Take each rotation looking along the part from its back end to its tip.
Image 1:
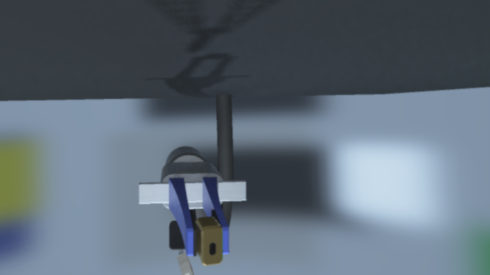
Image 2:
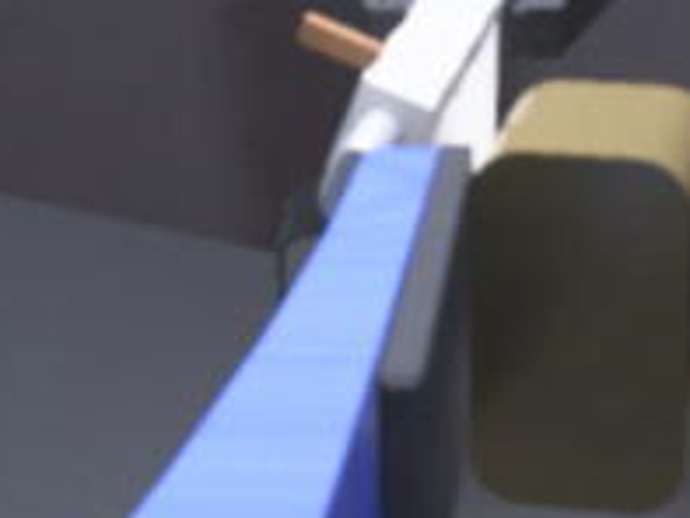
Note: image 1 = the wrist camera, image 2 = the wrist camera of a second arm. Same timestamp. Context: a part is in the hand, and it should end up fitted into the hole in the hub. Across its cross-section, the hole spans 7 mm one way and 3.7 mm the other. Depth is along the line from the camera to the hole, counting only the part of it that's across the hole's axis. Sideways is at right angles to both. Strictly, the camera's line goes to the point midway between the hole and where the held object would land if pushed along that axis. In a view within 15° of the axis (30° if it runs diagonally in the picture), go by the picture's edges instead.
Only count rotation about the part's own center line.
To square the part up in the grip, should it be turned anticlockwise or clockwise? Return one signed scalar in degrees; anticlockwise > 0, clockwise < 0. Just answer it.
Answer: -22

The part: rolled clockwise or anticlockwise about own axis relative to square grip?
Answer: anticlockwise
